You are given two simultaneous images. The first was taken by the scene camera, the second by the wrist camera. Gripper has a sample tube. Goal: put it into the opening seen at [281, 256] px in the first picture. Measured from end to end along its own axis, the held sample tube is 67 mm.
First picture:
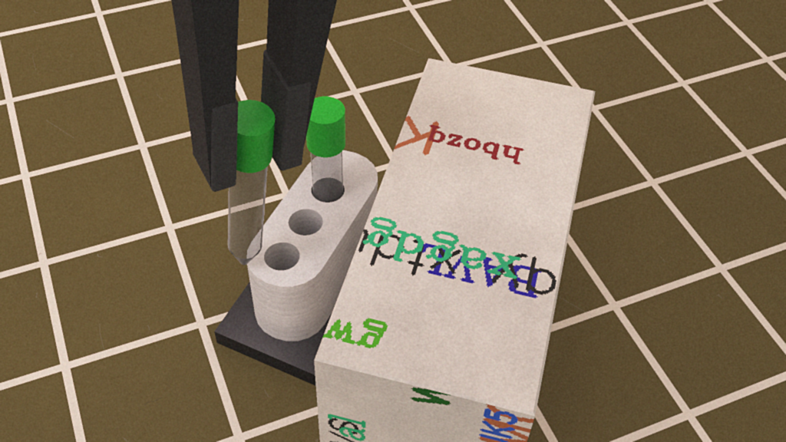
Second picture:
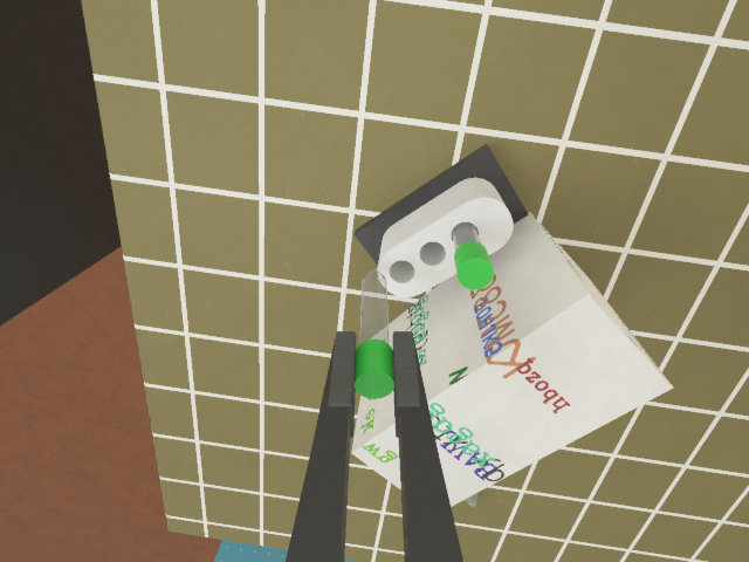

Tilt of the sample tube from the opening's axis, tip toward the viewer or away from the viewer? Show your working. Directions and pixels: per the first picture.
If it were straight, the sample tube would be seen about 38° from end-on
It's seen about 33° from end-on
Its back end leans 38 - 33 = 5° toward the viewer, so its tip points away from the viewer
Answer: Away

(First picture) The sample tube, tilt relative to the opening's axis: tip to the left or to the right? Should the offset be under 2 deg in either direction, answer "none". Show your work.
Tip at (244, 261)
50 mm back along its center line: (248, 160)
If it were straight, that would be at (226, 150)
The difference has a component of 20.8 px to the right
At about 3.71 px/mm, that's 20.8 / 3.71 = 5.6 mm
Its back end leans asin(5.6 / 50) = 6° that way, so its tip points to the left
Answer: Left

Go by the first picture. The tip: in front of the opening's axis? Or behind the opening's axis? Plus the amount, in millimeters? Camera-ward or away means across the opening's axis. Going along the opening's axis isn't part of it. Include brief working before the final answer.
The first picture: tip at (244, 261), opening at (281, 256)
The second picture: tip at (374, 270), opening at (402, 271)
Let g be the gap along the axis, d the offset away from the first picture's camera, and s the offset to the right in the first picture
s ≈ -12.0 mm
In the first picture it looks -0.3 mm out along the axis: 0.61 g + 0.79 d + 0.03 s = -0.3
In the second picture it looks 0.2 mm out along the axis: 0.44 g - 0.86 d + 0.26 s = 0.2
Solving: g = 3.1 mm, d = -2.3 mm
Answer: In front, 2.3 mm

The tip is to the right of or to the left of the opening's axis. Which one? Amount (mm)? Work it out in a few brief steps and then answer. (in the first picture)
Tip at (244, 261), opening at (281, 256)
Gap along the axis ≈ 3.0 mm
Pushed straight in, it lands at (245, 267)
Its miss has a component of 37.9 px to the left
Scale that way ≈ 3.15 px/mm
Offset = 37.9 / 3.15 = 12.0 mm
Answer: Left, 12.0 mm
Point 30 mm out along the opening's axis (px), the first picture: (275, 194)
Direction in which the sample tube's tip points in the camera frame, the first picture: [-0.16, 0.59, 0.79]
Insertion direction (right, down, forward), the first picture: [-0.03, 0.64, 0.77]
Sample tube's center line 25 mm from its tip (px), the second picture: (374, 305)
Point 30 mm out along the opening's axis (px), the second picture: (400, 306)
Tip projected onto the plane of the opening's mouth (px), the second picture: (375, 267)

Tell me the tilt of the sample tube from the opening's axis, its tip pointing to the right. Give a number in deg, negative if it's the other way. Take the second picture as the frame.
-5
